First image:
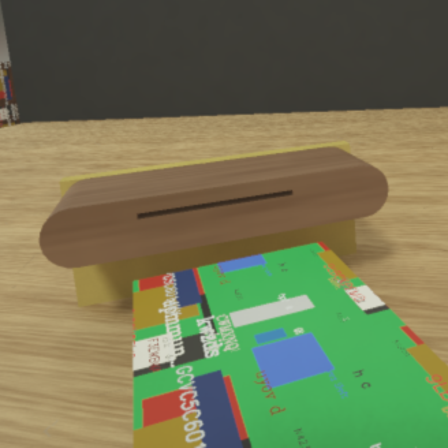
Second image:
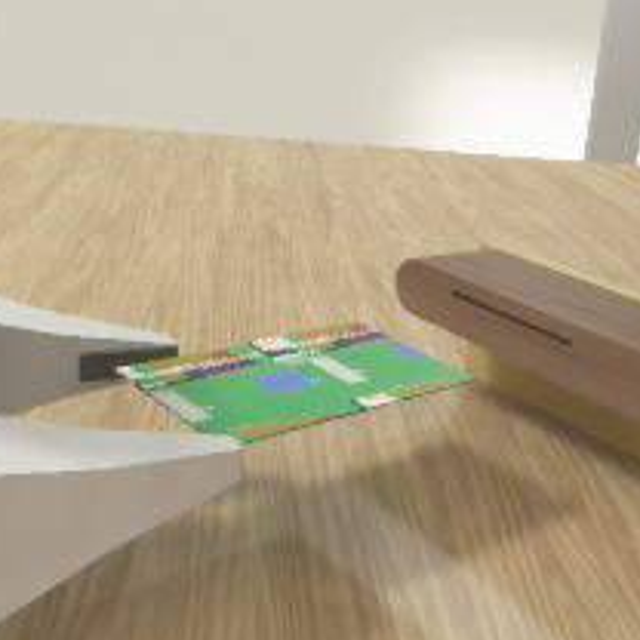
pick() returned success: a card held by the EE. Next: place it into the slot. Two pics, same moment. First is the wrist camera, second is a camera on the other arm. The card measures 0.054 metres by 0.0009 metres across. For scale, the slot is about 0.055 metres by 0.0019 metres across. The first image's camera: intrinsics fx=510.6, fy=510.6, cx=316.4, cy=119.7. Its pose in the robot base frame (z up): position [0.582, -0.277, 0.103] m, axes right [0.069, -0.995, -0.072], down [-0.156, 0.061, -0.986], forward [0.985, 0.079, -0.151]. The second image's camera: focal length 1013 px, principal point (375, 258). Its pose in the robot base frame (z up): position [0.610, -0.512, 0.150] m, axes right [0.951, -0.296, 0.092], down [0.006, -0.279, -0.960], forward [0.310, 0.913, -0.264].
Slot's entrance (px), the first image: (218, 204)
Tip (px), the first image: (233, 261)
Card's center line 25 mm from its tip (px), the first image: (252, 301)
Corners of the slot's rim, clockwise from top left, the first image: (138, 213), (291, 190), (291, 195), (138, 219)
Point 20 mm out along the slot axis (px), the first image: (224, 221)
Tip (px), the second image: (413, 349)
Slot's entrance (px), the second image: (508, 316)
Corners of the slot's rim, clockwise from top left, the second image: (453, 290), (570, 340), (569, 346), (452, 295)
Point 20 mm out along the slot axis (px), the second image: (463, 324)
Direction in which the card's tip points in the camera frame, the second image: [0.75, -0.11, 0.65]
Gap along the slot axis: 39.9 mm
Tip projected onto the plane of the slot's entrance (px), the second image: (505, 331)
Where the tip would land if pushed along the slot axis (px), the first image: (218, 218)
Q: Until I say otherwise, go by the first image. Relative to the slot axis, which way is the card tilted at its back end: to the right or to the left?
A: Right
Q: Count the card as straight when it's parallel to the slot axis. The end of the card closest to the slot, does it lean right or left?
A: It leans left.
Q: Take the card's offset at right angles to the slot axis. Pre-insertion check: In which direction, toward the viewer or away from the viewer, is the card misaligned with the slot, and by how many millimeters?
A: Away from the viewer, 5.1 mm
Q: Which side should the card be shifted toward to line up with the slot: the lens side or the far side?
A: the lens side
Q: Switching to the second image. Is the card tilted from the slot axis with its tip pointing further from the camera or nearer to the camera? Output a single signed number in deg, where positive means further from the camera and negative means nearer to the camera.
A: +3
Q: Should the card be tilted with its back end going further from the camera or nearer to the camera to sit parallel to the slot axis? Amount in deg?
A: Further, 3°
